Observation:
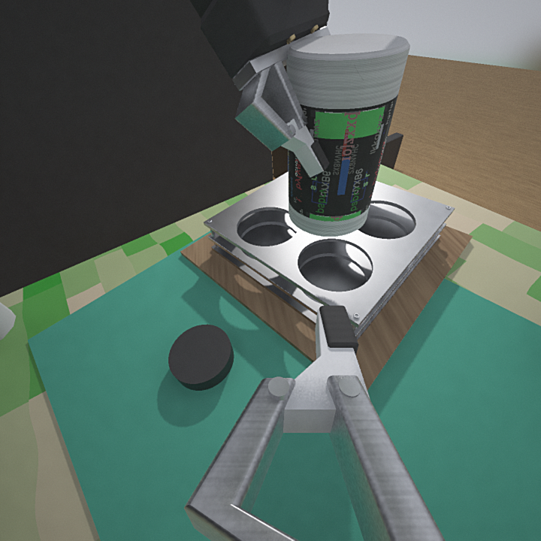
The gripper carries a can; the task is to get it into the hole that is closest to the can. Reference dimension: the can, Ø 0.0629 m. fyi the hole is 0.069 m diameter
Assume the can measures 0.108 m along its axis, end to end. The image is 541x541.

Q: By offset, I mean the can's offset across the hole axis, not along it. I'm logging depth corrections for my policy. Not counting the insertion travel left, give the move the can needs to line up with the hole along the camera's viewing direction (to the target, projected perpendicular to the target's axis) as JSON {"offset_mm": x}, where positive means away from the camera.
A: {"offset_mm": -7.4}
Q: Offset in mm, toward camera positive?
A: -7.4 mm
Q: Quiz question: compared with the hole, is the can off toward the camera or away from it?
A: Away from it
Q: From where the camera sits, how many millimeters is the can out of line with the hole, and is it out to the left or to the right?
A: 12.4 mm, to the left
